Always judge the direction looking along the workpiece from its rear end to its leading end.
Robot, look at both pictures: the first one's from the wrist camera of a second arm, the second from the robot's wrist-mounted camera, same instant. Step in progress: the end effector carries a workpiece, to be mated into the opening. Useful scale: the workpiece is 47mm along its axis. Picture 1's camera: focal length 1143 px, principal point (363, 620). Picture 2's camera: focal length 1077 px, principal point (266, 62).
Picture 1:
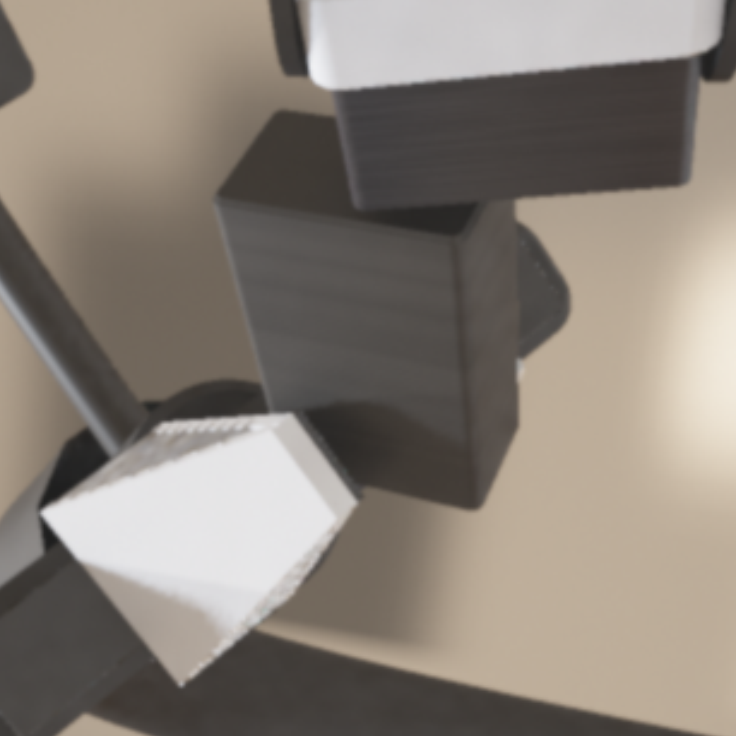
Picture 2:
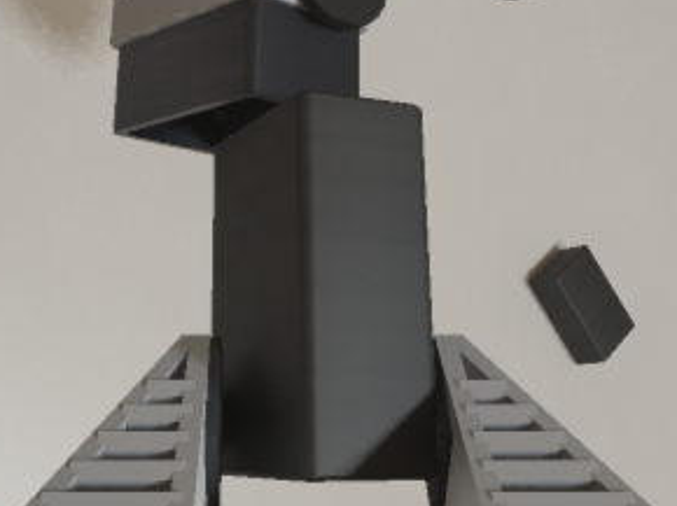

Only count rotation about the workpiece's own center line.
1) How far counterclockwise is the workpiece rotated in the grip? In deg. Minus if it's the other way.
-24
